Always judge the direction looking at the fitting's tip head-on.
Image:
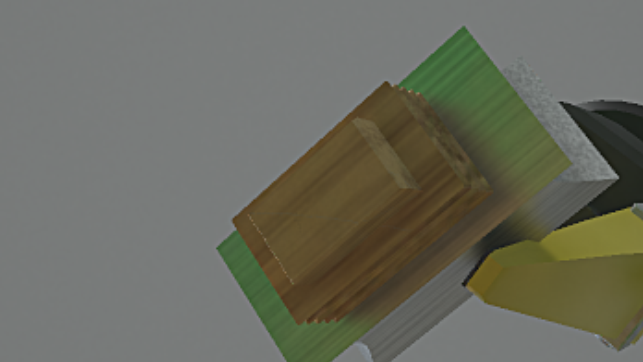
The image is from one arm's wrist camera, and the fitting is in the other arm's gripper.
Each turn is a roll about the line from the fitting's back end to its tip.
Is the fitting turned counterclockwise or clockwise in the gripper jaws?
clockwise
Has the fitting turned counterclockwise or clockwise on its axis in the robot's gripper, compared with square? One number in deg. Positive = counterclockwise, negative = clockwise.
-14
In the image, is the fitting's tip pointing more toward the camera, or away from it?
toward
